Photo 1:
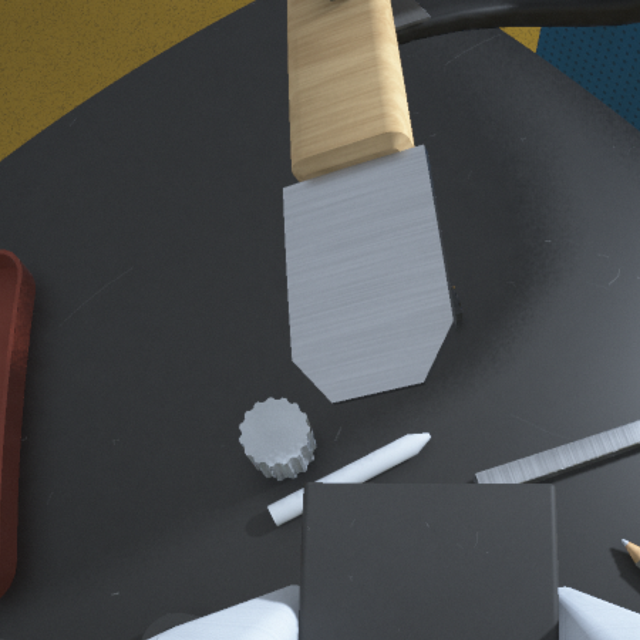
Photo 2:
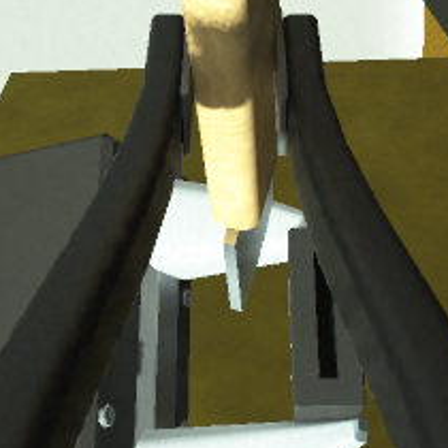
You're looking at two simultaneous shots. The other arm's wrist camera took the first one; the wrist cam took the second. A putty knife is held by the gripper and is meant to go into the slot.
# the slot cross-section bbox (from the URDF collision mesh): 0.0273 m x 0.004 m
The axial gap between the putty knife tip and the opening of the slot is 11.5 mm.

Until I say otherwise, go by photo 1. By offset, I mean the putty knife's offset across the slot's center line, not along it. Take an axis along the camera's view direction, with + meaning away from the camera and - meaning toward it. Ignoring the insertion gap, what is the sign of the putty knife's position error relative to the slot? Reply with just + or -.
-
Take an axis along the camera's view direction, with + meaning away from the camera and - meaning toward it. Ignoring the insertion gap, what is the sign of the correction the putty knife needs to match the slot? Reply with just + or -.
+
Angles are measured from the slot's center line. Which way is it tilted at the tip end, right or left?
right
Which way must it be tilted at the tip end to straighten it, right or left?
left
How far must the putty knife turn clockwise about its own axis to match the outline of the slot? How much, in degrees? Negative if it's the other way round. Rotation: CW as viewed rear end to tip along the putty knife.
-16
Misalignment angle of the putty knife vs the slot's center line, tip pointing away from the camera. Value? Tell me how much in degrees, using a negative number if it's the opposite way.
0
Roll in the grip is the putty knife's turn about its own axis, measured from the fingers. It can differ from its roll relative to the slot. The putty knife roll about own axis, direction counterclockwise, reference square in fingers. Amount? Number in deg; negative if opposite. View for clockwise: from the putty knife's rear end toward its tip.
-16
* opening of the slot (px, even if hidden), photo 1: (429, 492)
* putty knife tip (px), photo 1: (378, 393)
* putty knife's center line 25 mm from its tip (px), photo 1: (361, 246)
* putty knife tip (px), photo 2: (254, 266)
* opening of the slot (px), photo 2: (325, 312)
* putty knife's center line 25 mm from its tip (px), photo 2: (250, 216)
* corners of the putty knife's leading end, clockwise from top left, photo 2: (260, 236), (265, 237), (248, 298), (242, 297)
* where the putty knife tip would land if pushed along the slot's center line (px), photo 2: (255, 279)
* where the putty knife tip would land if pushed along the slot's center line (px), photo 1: (376, 471)
